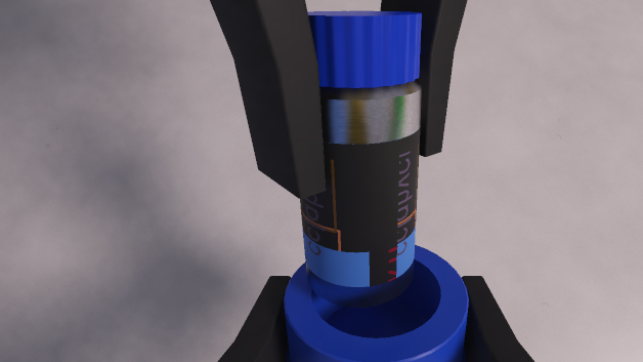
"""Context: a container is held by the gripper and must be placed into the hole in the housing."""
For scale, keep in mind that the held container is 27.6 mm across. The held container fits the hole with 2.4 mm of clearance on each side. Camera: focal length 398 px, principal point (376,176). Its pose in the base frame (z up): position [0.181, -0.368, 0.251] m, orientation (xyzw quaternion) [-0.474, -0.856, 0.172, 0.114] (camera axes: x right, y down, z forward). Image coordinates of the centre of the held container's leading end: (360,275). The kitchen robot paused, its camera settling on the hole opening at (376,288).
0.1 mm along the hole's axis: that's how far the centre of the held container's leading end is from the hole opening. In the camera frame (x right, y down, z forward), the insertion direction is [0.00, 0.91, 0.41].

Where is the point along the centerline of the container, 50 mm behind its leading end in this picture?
(356,83)

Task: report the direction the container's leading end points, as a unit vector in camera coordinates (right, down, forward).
[0.00, 0.91, 0.41]

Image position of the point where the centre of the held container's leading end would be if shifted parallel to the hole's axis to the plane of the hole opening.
(360,276)

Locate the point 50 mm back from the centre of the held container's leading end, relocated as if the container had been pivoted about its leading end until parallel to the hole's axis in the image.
(356,83)

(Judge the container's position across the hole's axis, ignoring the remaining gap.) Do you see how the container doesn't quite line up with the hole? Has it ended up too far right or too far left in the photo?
It's ended up too far left.

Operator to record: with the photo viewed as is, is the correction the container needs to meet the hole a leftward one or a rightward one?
Rightward

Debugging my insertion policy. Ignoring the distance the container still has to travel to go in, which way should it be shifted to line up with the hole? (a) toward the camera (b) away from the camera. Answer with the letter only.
a

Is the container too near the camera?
No

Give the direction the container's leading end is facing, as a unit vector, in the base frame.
[0.56, 0.37, -0.74]

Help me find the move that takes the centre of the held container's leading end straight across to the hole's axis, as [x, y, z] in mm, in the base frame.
[0.8, 5.2, 3.2]

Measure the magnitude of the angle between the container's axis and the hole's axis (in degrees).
0°
